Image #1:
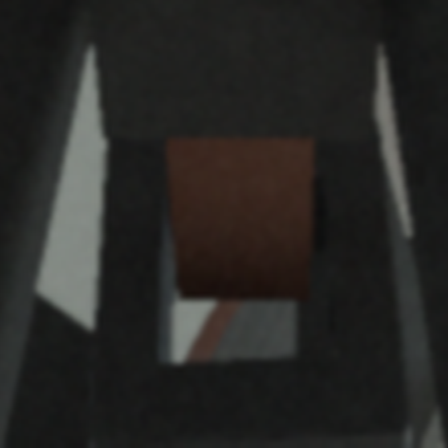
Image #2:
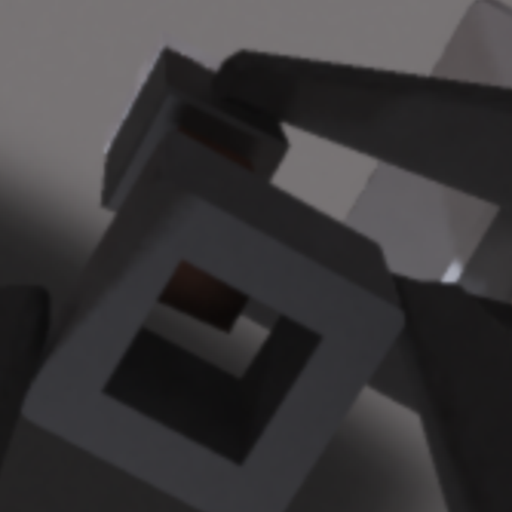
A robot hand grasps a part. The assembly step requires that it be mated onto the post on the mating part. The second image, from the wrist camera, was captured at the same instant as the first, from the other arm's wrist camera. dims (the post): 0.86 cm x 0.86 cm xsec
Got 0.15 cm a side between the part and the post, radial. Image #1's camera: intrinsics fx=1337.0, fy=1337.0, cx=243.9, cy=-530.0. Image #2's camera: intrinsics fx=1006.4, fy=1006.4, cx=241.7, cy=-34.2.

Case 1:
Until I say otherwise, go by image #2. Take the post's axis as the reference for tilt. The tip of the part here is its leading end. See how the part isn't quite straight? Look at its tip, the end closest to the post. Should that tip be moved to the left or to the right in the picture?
Left

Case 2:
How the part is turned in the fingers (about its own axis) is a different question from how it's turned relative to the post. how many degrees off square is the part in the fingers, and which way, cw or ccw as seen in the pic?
31° cw

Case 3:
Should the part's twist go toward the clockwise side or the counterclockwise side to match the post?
counterclockwise

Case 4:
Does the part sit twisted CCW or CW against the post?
It sits twisted 2° CW.

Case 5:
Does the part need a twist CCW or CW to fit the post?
It needs a 2° twist CCW.
